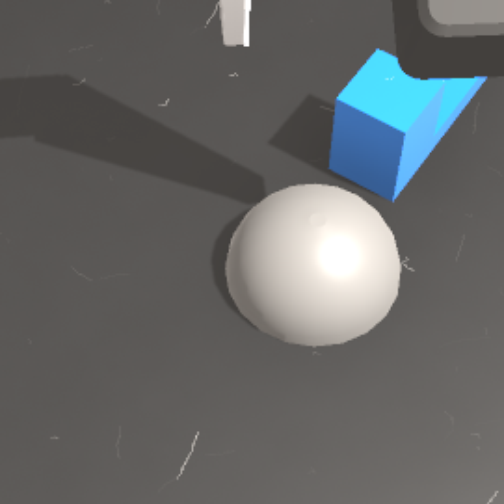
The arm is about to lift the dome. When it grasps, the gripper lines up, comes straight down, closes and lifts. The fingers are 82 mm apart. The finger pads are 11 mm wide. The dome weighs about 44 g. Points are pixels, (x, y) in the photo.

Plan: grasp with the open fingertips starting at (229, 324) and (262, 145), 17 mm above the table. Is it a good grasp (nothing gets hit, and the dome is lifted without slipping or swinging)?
No.
